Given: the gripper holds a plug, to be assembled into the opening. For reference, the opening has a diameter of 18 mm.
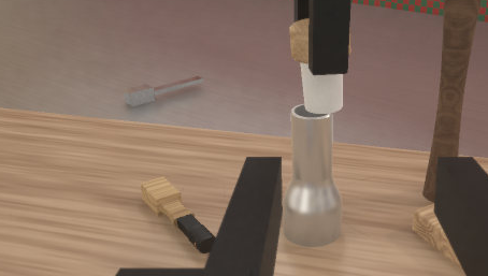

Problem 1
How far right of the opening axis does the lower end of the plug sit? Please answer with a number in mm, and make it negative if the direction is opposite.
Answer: +5.4

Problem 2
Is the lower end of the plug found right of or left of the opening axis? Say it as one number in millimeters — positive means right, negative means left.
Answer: +5.4

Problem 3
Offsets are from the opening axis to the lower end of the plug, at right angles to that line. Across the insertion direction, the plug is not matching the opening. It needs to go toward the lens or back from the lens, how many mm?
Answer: Back from the lens, 39.3 mm.

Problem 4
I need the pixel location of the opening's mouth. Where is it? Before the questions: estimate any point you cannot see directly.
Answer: [312, 110]

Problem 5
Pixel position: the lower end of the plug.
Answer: [323, 106]

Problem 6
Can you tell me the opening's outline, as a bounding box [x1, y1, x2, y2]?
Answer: [294, 104, 330, 117]

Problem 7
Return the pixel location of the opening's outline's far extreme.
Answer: [312, 104]

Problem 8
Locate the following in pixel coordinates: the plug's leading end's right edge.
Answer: [342, 105]

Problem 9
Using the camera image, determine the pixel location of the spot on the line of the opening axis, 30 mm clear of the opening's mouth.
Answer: [311, 51]

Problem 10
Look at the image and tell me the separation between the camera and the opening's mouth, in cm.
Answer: 28.7 cm

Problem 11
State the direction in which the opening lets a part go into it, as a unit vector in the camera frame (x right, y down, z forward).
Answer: [0.00, 0.88, 0.47]

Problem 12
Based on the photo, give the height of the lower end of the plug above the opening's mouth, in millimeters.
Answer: 17.7 mm

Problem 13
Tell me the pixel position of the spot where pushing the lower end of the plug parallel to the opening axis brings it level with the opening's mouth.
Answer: [323, 144]

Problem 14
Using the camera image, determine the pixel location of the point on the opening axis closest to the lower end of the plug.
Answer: [312, 76]

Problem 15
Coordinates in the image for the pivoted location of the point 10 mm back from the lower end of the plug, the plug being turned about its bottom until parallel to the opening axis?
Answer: [324, 84]
